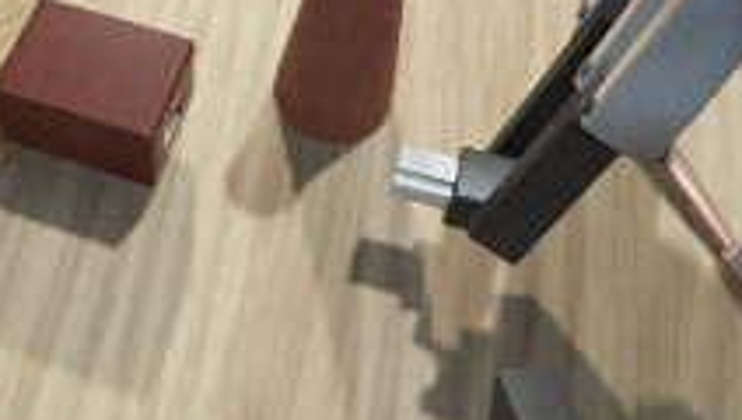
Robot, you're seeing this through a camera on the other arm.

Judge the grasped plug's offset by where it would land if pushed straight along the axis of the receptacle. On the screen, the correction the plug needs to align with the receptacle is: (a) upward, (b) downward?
(b) downward
